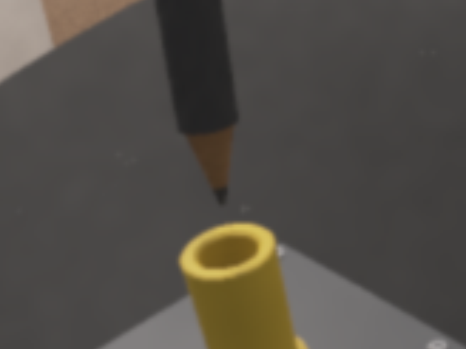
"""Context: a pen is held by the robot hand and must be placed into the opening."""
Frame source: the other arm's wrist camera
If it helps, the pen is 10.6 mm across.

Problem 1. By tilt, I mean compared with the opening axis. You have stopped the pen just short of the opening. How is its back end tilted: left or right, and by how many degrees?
Right, 2°
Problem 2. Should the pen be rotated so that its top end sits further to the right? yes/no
no
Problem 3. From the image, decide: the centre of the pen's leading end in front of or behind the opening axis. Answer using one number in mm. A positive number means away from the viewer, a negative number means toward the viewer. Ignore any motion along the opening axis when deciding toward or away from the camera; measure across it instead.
0.8
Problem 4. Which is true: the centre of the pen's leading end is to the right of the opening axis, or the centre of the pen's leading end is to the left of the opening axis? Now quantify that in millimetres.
right, 1.1 mm
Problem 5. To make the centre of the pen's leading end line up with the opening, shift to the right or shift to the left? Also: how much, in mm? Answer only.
left, 1.1 mm
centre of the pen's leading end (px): (222, 203)
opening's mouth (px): (227, 249)
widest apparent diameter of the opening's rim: 64 px
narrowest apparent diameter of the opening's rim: 33 px
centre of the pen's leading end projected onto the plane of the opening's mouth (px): (232, 245)
